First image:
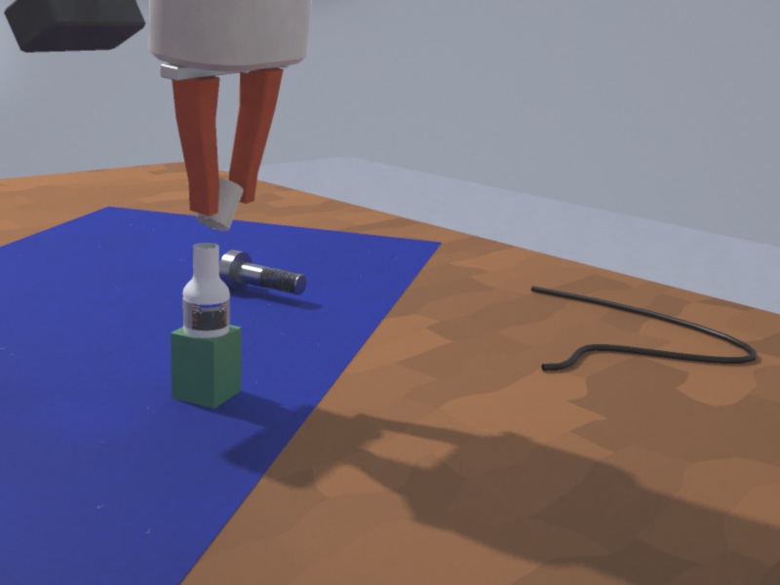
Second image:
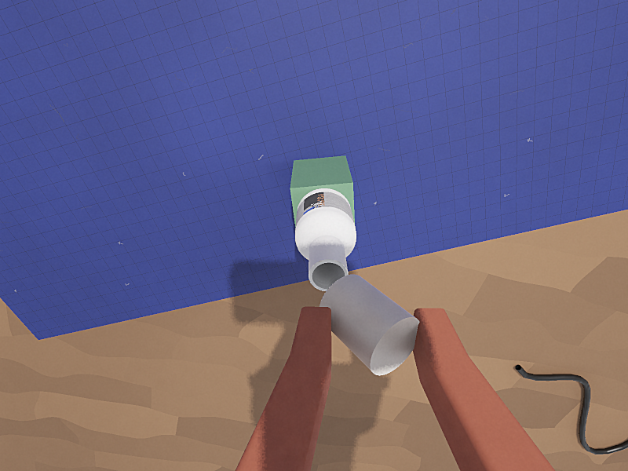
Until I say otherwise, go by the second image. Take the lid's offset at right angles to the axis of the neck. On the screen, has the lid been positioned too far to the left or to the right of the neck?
It has been positioned too far to the right.

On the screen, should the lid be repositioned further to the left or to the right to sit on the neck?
It should be repositioned further to the left.

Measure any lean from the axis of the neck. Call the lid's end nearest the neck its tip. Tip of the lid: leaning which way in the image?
Left

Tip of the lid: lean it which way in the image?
Right

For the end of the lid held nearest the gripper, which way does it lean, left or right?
right

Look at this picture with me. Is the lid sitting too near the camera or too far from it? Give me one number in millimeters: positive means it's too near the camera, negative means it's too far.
-1 mm

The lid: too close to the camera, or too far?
Too far

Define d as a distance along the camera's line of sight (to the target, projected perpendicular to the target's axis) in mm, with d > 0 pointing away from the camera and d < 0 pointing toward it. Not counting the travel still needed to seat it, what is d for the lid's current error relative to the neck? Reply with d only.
1
